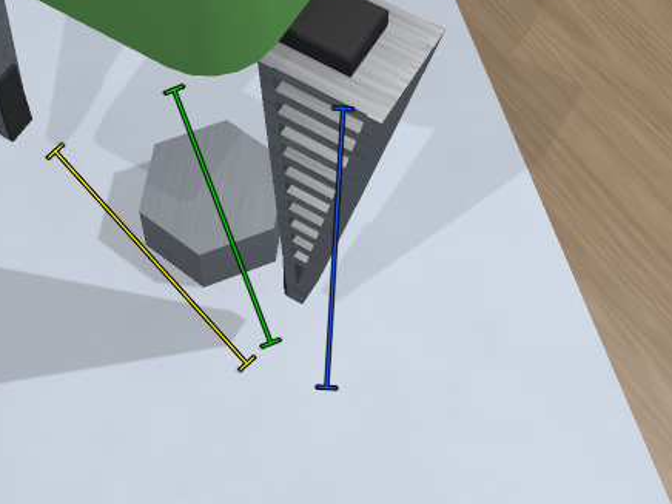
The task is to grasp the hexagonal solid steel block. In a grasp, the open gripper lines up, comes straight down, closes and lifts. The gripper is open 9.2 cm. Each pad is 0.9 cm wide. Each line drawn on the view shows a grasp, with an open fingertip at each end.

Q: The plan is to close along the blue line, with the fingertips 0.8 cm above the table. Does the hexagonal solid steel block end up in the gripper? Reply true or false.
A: false
